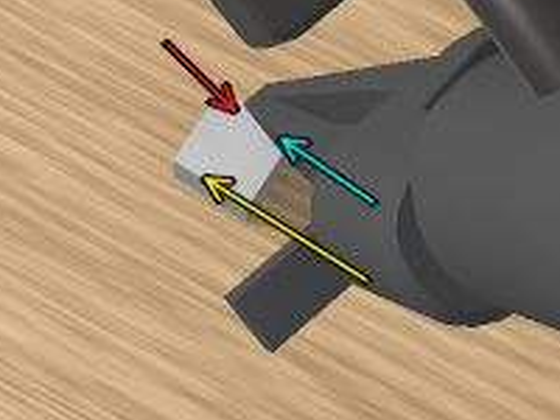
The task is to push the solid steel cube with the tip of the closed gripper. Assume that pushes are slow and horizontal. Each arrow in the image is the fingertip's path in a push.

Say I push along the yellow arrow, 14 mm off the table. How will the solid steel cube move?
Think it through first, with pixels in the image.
The push goes from (366, 280) to (206, 179).
In the image, it goes mostly left.
The center of mass is at (233, 156).
The push's line passes below the center of mass.
Pushing left, below the center of mass, turns it clockwise.
Answer: It slides, and turns clockwise by about 60° (seen from above).
